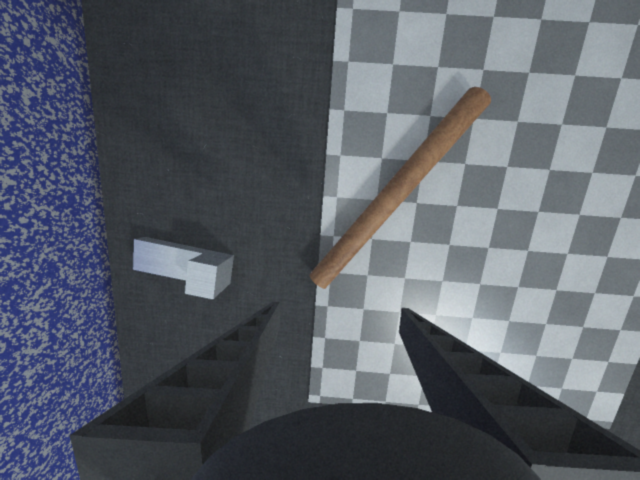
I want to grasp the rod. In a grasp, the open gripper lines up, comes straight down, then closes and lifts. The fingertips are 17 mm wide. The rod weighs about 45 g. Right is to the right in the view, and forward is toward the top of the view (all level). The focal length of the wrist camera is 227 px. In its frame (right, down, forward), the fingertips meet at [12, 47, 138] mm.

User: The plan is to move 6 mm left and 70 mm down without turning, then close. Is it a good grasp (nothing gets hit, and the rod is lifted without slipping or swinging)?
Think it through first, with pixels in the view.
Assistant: Open fingertips: [288, 274] and [368, 277]
Their height above the table: 27 mm
Way in: clear.
Between the pads: nothing. They close 6 mm short of it.
Answer: No

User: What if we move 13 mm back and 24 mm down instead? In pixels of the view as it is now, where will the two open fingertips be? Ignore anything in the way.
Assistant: [287, 313] and [388, 318]

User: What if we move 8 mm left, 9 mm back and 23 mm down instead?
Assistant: [275, 308] and [377, 313]

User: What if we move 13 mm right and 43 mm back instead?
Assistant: [301, 375] and [414, 381]

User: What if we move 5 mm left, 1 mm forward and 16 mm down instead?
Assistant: [276, 300] and [384, 305]
